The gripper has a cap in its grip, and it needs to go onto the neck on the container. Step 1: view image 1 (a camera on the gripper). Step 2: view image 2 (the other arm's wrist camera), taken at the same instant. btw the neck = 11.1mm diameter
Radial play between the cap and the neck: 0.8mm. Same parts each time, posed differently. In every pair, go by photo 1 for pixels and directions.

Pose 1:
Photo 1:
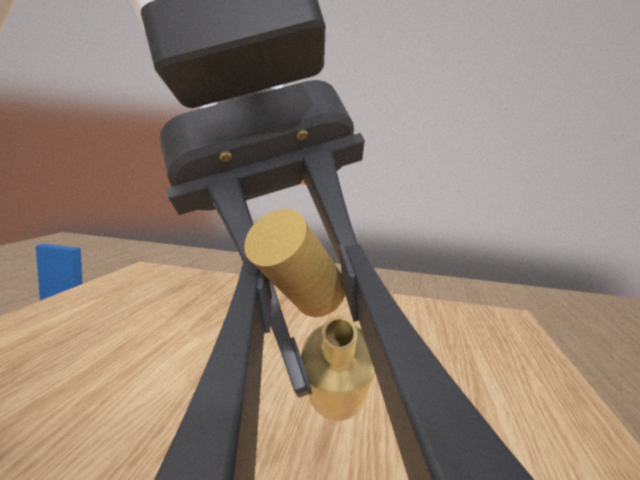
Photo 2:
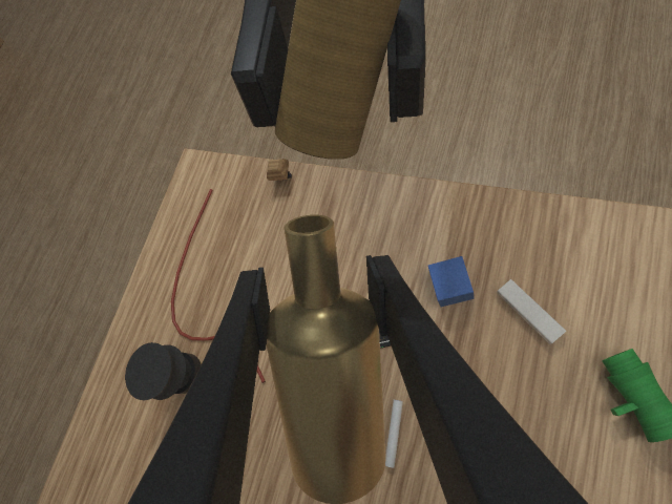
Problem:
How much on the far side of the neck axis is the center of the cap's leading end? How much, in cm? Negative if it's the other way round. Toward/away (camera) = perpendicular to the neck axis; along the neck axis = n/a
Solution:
0.51
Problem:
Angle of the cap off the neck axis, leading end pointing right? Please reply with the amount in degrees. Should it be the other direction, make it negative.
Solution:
20
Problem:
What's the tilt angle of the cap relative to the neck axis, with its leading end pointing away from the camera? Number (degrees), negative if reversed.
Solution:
-3
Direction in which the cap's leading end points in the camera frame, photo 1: [0.37, 0.55, 0.75]
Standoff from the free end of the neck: 1.94 cm

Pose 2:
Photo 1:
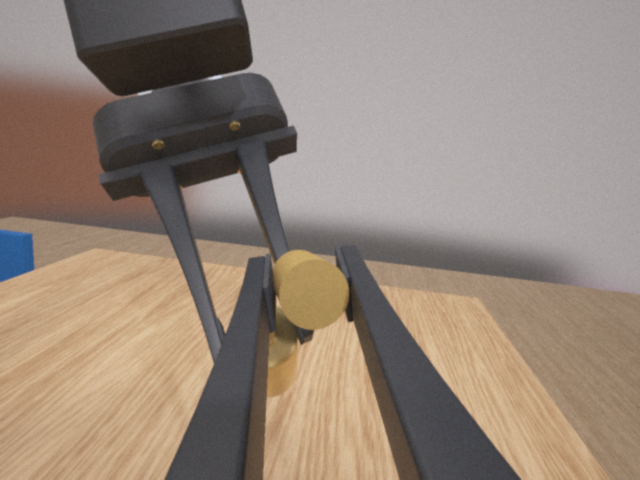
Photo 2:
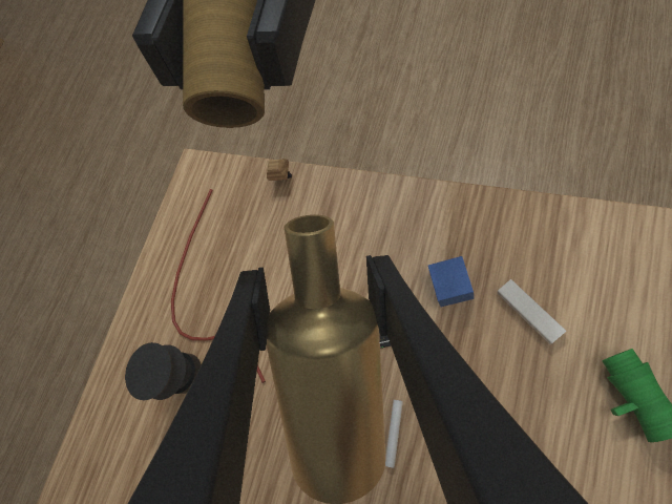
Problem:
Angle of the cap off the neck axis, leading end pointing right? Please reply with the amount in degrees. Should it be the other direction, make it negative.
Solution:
-3
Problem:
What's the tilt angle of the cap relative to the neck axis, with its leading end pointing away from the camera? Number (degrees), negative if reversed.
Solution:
34
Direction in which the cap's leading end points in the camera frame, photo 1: [-0.17, -0.03, 0.98]
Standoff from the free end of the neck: 2.50 cm

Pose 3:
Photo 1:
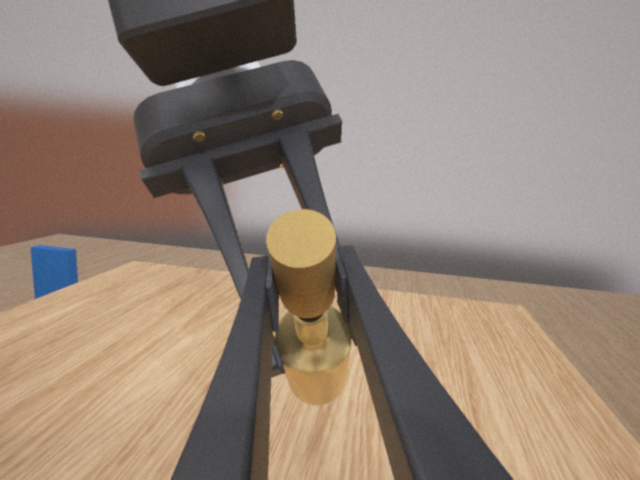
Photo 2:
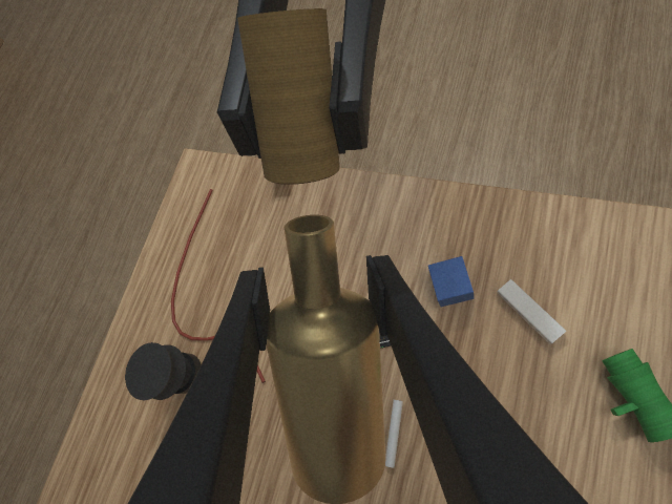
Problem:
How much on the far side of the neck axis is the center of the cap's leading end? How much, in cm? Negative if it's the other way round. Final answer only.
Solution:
0.00
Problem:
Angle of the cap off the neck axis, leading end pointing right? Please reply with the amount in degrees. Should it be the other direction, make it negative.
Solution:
0
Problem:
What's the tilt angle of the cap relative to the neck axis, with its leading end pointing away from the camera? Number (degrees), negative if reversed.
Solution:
0
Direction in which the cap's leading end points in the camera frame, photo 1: [0.03, 0.56, 0.83]
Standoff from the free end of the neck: 1.18 cm

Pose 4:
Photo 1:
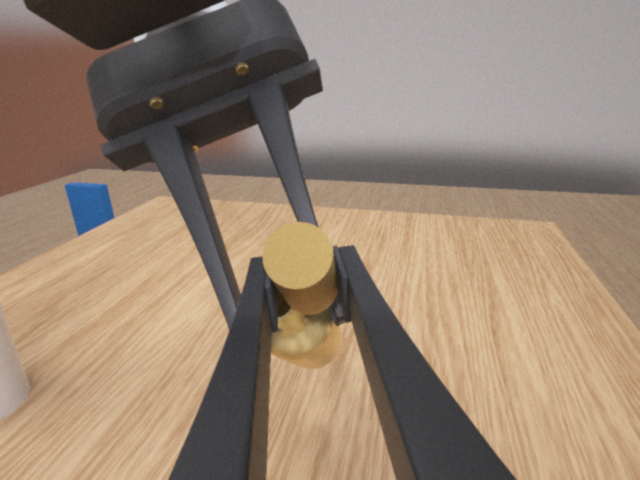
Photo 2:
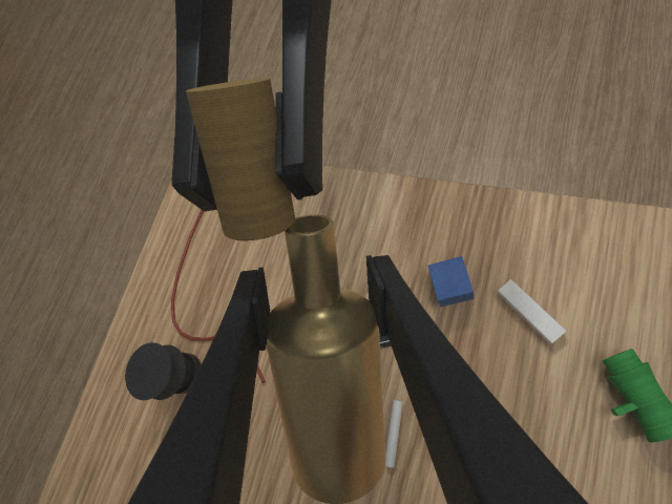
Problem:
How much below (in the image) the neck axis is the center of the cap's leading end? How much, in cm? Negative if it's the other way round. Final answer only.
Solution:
-0.38
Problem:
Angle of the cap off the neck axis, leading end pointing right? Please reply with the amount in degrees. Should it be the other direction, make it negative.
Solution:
-2
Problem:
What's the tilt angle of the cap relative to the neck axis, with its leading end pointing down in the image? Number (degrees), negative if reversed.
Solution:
0
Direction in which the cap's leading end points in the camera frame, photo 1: [0.08, 0.38, 0.92]
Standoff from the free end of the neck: 0.10 cm
